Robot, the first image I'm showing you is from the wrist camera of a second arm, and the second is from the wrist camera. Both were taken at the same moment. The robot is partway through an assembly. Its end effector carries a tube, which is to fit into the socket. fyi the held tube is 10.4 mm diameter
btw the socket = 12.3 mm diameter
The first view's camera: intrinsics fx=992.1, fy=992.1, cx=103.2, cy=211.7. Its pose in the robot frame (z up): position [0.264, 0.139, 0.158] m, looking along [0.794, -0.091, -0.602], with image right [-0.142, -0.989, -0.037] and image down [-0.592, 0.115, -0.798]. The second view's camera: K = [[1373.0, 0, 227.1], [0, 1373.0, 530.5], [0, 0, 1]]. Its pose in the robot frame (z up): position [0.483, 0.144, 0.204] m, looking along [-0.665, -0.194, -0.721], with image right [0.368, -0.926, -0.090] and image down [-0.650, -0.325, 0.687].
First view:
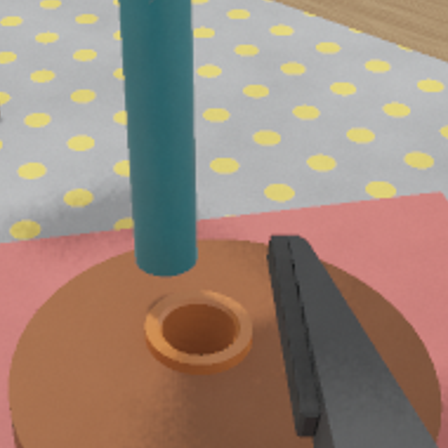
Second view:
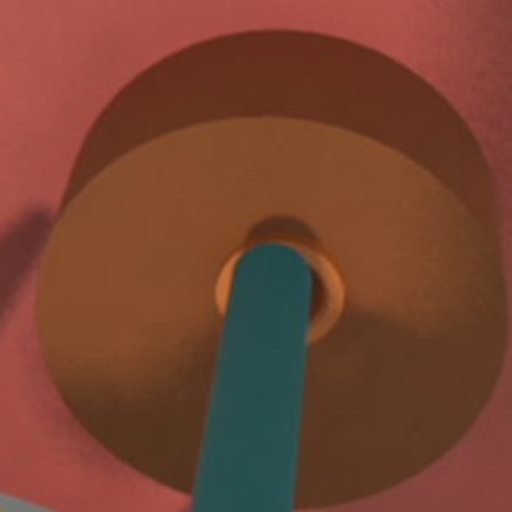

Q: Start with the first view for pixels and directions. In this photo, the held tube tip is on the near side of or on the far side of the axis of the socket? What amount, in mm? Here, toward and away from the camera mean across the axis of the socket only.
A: far side, 6.8 mm

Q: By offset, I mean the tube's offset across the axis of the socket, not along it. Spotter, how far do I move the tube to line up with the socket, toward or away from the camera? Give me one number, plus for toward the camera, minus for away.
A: +6.8 mm

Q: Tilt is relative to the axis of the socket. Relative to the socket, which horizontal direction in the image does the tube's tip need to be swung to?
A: Left

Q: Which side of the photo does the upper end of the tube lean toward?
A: The left.

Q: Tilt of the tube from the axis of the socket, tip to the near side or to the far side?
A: near side

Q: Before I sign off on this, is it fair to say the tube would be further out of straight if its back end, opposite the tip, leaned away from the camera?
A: Yes
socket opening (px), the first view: (198, 325)
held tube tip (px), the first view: (166, 257)
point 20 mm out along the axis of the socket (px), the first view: (201, 230)
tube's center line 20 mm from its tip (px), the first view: (161, 153)
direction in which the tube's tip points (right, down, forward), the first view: [0.07, 0.83, 0.55]
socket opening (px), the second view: (279, 296)
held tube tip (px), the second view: (271, 278)
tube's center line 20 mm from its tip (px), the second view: (260, 362)
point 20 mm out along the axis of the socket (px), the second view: (269, 385)
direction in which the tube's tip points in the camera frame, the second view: [0.09, -0.64, 0.77]
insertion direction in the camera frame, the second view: [0.09, -0.69, 0.72]
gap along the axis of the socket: 8.9 mm
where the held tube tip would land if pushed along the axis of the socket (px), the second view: (275, 241)
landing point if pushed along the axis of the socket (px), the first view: (166, 297)

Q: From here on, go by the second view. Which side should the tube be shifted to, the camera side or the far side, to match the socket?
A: The far side, 8.6 mm.

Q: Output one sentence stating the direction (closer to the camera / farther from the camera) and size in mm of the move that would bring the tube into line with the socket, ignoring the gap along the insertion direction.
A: Move it 8.6 mm farther from the camera.

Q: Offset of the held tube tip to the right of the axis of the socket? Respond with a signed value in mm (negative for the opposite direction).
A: -1.4

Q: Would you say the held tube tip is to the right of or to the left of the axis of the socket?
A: left
